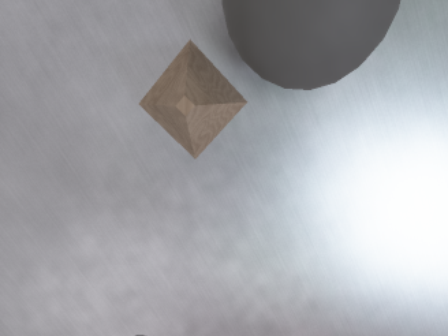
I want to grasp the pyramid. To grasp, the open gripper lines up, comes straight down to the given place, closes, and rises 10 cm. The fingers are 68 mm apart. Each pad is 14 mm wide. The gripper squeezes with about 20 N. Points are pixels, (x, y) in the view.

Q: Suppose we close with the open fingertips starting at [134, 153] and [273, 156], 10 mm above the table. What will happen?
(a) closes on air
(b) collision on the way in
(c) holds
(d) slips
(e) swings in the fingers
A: d
